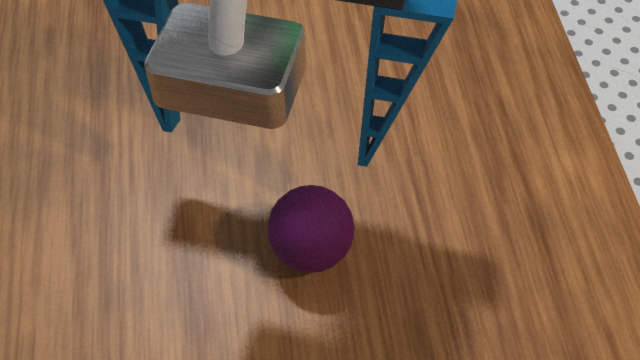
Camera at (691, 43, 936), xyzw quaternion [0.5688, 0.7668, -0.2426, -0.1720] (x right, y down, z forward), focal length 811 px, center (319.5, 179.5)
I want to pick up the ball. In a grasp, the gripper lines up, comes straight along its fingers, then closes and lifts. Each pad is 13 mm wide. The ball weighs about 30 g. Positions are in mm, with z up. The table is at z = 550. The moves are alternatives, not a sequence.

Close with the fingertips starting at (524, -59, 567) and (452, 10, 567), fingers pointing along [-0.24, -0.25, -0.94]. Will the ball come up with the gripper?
Yes

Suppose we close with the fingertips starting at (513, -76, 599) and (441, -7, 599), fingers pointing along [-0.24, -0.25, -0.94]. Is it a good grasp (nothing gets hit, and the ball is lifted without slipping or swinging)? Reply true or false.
false

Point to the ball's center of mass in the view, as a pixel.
(310, 228)

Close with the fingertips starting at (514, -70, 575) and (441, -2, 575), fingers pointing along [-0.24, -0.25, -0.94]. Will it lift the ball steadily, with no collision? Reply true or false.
true

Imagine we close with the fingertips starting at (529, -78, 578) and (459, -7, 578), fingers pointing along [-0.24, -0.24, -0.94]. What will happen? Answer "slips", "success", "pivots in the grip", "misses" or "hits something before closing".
success

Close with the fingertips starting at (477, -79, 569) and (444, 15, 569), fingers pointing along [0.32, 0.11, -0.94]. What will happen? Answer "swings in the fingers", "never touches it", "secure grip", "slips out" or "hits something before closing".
slips out

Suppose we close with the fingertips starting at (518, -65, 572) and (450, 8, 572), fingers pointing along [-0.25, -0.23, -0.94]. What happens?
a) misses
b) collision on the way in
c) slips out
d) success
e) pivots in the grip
d

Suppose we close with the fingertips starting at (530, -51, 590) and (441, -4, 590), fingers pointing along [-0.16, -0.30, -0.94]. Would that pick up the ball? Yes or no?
No

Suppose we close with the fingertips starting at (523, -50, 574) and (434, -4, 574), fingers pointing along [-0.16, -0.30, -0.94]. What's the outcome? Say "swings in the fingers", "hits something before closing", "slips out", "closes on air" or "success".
success

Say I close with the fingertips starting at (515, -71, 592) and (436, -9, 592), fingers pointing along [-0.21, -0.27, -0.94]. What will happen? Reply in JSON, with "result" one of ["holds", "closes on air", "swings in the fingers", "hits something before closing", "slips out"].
{"result": "slips out"}

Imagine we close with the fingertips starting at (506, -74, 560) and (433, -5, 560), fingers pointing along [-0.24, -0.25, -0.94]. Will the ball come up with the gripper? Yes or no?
Yes
